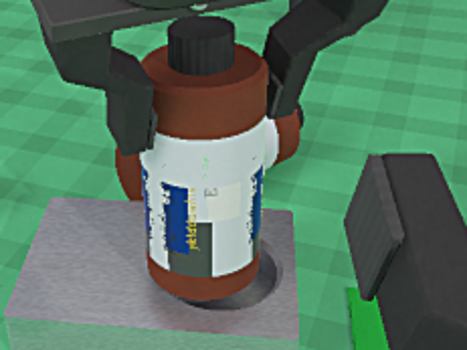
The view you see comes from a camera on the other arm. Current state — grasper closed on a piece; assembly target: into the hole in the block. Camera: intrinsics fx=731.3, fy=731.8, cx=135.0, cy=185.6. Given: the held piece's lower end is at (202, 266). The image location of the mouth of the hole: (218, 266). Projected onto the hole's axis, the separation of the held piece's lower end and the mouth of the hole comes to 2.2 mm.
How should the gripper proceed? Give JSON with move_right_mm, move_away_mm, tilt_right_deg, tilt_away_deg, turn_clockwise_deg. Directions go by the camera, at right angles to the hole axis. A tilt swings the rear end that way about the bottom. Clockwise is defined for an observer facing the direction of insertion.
{"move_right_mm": 6.2, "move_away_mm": 3.1, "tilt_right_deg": 1, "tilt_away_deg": -1, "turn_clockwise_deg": 0}
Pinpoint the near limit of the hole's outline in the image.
(217, 307)
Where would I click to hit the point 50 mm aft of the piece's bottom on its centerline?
(201, 156)
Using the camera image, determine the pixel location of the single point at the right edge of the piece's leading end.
(253, 267)
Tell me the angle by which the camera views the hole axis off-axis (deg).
49°
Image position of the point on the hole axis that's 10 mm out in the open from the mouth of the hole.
(219, 246)
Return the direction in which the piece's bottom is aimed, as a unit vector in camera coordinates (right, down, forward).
[0.06, 0.84, 0.55]
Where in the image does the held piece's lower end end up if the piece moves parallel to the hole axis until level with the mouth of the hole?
(202, 270)
